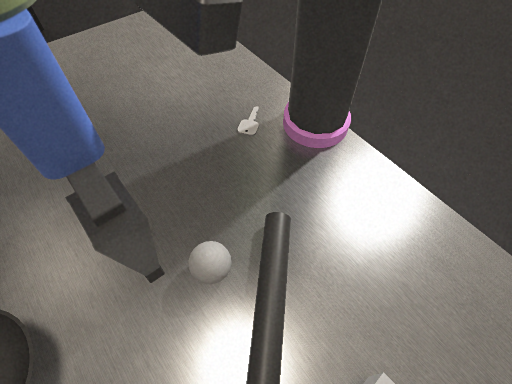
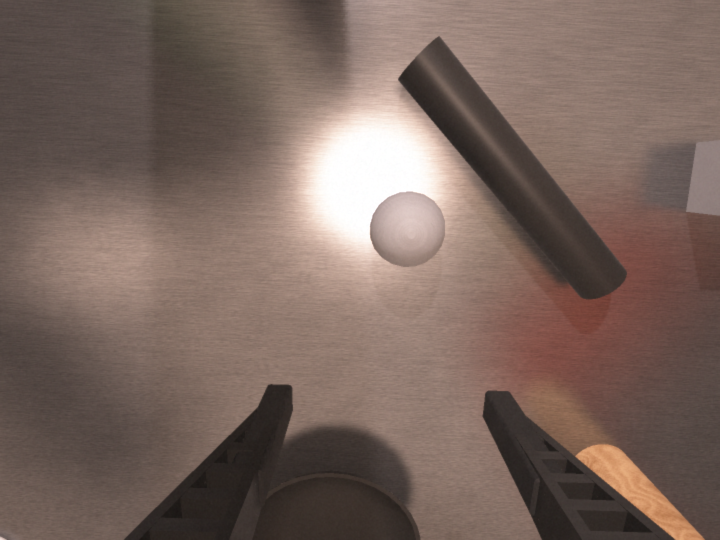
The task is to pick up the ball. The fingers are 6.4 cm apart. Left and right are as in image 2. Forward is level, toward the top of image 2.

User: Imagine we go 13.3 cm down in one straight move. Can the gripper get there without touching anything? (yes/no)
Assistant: no
